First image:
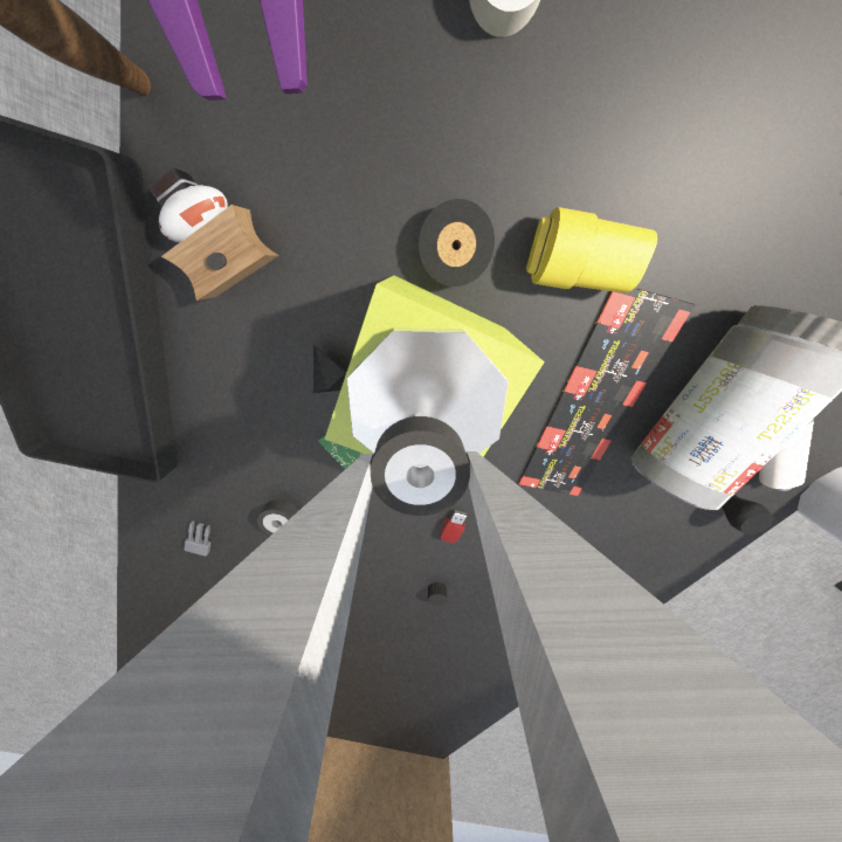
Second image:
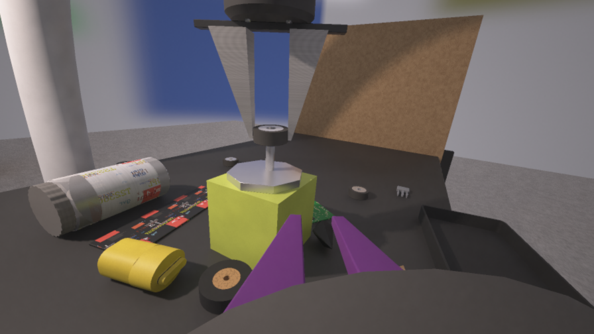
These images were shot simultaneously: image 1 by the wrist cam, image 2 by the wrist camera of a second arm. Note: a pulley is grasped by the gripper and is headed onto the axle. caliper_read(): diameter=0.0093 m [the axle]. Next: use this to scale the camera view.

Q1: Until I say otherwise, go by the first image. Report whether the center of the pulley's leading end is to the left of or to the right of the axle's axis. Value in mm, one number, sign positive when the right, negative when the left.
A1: -0.4

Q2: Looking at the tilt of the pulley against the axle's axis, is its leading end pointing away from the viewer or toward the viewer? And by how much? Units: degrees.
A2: Away, 5°

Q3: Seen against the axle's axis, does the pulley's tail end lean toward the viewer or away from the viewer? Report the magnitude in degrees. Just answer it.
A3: Toward, 5°

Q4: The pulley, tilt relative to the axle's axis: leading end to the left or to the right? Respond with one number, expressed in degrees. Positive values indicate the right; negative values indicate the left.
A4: -1
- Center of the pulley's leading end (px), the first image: (419, 456)
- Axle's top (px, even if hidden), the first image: (421, 450)
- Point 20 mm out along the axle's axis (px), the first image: (420, 481)
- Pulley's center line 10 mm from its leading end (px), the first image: (420, 470)
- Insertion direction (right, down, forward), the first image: [0.01, -0.47, 0.88]
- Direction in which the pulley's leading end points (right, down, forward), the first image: [-0.01, -0.40, 0.92]
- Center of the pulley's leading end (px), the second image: (271, 141)
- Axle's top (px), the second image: (270, 145)
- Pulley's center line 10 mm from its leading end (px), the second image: (271, 132)
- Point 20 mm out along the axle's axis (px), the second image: (271, 126)
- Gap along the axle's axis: 4.6 mm
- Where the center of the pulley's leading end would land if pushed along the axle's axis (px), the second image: (270, 145)
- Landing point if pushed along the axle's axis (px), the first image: (420, 450)
